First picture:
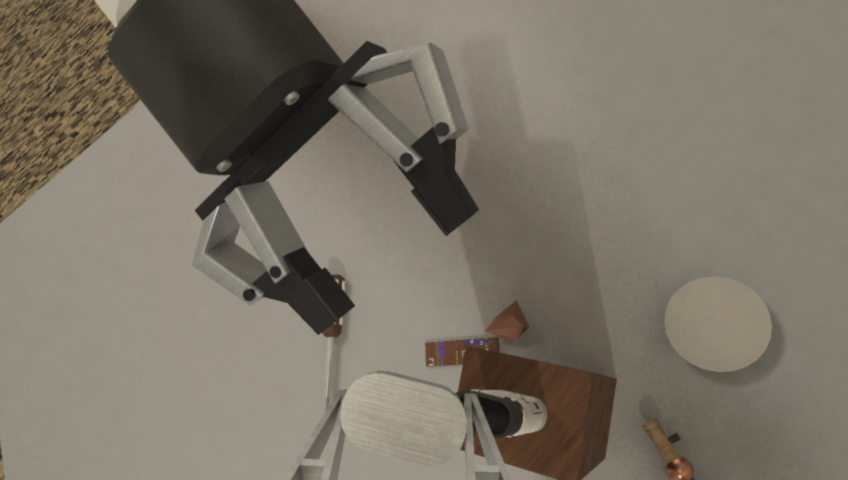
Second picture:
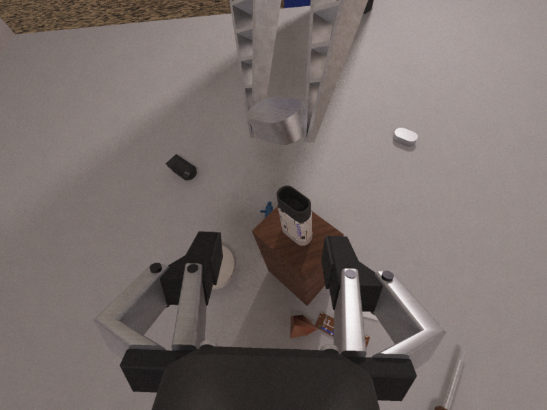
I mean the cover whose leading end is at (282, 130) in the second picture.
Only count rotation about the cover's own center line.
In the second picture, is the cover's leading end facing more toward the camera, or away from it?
Away
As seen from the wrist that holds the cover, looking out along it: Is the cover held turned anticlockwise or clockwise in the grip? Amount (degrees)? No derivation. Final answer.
12° clockwise
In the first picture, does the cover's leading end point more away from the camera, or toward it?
Away
